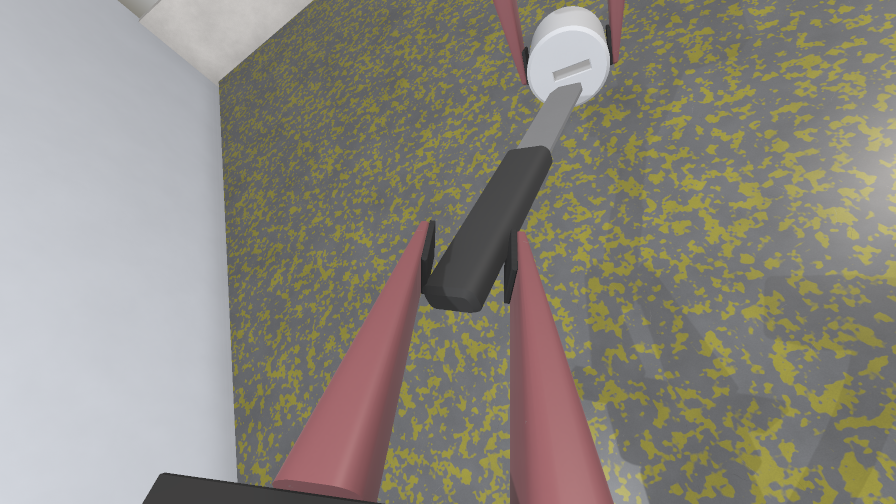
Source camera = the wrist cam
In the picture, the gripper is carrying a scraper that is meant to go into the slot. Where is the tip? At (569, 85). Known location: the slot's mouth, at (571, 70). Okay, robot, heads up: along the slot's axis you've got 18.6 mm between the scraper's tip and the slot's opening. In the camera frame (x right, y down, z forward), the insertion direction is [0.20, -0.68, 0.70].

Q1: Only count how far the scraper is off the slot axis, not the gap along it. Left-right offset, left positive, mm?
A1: 1.4 mm
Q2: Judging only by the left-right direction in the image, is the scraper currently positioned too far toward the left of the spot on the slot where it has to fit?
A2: Yes
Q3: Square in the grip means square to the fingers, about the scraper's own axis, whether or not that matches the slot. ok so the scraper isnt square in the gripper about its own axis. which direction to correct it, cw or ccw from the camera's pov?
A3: cw
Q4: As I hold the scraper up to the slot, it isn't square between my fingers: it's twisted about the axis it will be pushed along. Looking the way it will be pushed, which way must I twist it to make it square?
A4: Clockwise
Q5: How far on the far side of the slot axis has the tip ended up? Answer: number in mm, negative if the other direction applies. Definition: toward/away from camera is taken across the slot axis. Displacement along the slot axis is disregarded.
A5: 1.0
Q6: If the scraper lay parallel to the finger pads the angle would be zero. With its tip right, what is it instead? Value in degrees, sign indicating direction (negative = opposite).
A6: 18.4
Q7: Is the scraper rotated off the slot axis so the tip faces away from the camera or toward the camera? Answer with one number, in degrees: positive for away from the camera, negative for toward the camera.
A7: -1.3
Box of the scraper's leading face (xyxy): [558, 82, 580, 88]
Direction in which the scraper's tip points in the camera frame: [0.42, -0.68, 0.59]
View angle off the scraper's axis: 26.5°
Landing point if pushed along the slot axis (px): (569, 73)
